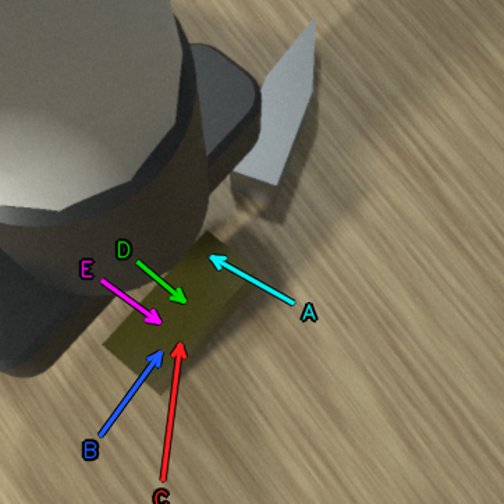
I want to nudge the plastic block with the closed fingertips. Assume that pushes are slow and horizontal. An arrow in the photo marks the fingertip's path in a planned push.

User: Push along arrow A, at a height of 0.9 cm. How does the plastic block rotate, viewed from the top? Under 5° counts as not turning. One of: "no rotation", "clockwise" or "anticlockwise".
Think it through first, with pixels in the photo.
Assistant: The push goes from (292, 302) to (212, 257).
In the photo, it goes mostly left.
The center of mass is at (183, 315). Projected to the push's height, it's at (184, 319).
The push's line passes above the center of mass.
Pushing left, above the center of mass, turns it counterclockwise.
Answer: anticlockwise
